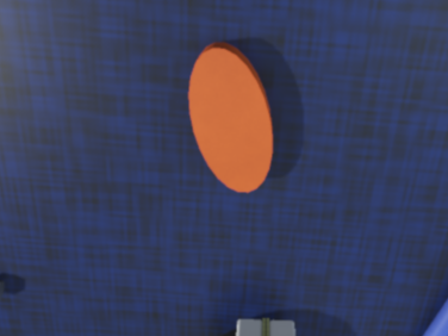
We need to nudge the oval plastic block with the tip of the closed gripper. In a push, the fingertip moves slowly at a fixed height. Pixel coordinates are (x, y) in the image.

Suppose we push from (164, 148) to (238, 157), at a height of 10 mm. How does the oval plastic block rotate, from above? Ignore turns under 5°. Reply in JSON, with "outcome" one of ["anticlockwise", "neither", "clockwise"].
{"outcome": "anticlockwise"}

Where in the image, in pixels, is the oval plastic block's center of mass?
(232, 120)

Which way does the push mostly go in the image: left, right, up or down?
right
